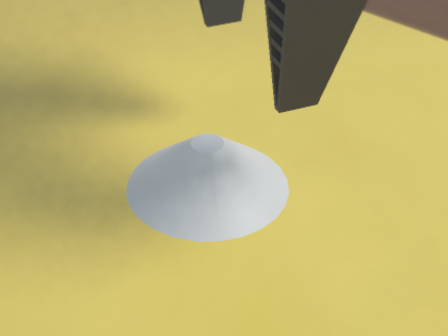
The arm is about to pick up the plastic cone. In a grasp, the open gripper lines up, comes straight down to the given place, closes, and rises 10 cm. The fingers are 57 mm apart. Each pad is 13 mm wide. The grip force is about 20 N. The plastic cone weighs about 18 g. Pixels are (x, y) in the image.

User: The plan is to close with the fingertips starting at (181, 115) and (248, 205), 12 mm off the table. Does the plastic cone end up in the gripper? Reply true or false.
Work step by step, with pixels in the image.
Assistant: Way in: clear.
The fingers overlap it by 7 mm from their tips.
They meet a corner or a slope.
That's too steep for friction to hold.
Answer: false
